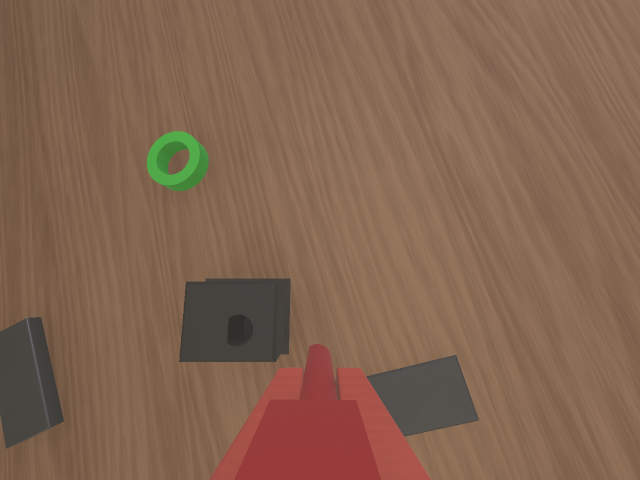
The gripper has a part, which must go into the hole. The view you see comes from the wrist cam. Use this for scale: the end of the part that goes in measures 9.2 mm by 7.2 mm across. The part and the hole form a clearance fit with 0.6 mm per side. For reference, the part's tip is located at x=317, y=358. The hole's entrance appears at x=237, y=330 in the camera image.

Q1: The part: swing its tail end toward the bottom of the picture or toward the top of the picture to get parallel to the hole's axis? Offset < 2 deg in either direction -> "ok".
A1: ok
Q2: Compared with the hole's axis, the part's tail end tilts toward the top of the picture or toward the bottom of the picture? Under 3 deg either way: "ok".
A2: ok
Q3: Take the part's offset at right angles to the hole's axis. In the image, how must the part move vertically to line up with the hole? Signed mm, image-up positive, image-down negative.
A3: +9 mm
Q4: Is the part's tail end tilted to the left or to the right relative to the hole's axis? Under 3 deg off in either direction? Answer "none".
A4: none
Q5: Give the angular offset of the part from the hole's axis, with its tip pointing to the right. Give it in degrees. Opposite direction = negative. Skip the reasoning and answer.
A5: +1
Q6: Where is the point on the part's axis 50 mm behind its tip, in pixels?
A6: x=313, y=440
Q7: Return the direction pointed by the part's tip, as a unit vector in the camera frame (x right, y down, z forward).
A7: [0.00, 0.16, 0.99]
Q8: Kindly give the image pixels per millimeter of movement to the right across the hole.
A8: 3.0
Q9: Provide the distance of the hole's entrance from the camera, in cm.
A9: 10.5 cm
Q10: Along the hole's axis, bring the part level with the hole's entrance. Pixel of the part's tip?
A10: x=317, y=357
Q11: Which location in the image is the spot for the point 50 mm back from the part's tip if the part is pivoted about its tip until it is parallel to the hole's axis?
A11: x=318, y=431
